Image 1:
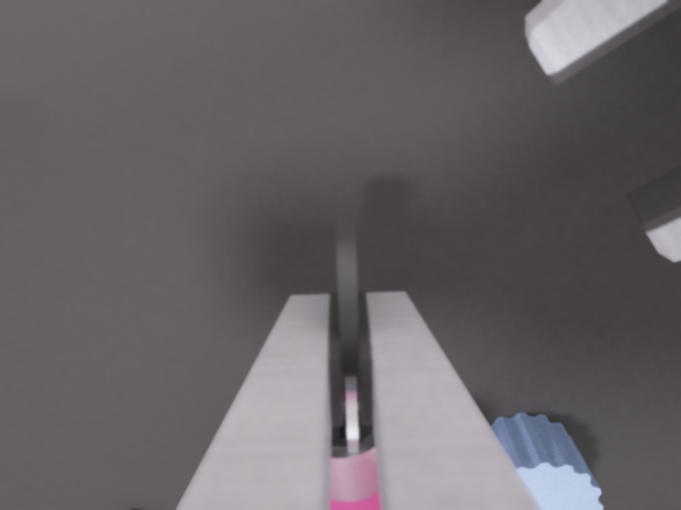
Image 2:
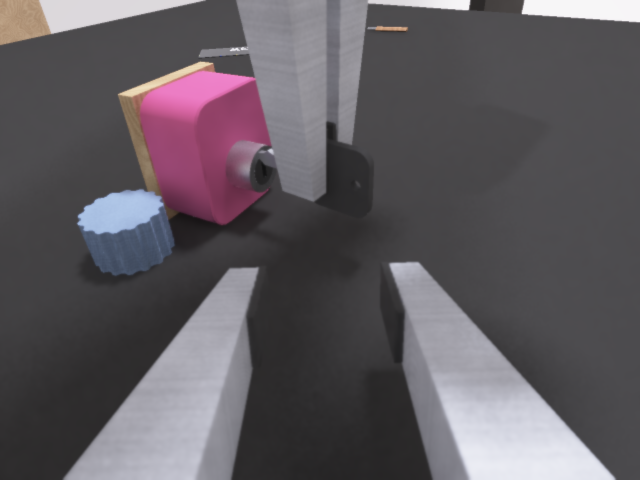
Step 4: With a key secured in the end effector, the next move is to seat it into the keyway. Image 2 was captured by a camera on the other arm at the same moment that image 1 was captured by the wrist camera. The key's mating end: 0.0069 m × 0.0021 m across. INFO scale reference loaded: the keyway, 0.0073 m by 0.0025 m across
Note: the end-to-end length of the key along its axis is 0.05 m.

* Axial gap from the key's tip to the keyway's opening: 0.3 mm
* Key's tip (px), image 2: (260, 153)
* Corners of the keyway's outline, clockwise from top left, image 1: (339, 418), (350, 416), (351, 438), (339, 439)
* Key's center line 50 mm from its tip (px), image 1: (345, 224)

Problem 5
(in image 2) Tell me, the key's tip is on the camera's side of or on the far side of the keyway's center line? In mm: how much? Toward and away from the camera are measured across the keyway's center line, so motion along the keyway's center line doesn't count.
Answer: Camera's side, 5.4 mm

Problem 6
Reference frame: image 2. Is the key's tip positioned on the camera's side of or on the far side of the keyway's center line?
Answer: Camera's side

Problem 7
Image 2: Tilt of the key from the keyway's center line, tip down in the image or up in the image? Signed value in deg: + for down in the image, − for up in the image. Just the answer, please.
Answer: -4

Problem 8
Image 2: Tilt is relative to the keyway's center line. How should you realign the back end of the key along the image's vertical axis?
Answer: Tilt it up

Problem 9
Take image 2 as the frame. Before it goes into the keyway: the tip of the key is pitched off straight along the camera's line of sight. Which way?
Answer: Away from the lens

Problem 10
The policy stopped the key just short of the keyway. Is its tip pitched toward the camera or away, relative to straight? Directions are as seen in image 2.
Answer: Its tip is pitched away from the camera.
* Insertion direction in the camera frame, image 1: [0.14, 0.91, 0.38]
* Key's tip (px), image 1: (353, 449)
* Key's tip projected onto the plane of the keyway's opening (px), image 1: (353, 450)
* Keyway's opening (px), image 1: (345, 427)
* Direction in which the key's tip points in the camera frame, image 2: [-0.82, -0.32, 0.48]
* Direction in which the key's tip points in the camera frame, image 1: [0.03, 0.93, 0.38]

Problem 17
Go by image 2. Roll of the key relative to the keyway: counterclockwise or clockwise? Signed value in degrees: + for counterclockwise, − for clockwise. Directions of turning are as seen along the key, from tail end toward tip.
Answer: 0
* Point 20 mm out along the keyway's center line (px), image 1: (331, 351)

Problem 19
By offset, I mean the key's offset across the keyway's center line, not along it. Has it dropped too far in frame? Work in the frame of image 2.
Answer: No

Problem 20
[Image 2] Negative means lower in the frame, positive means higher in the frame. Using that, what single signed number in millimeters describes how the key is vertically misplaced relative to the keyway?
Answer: +5.6 mm
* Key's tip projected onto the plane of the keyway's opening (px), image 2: (259, 153)
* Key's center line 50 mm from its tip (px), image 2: (370, 187)
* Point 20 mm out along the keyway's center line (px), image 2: (306, 179)
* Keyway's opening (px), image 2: (264, 169)

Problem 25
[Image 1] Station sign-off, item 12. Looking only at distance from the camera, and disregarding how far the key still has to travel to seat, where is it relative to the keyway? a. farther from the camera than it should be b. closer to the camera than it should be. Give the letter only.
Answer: b
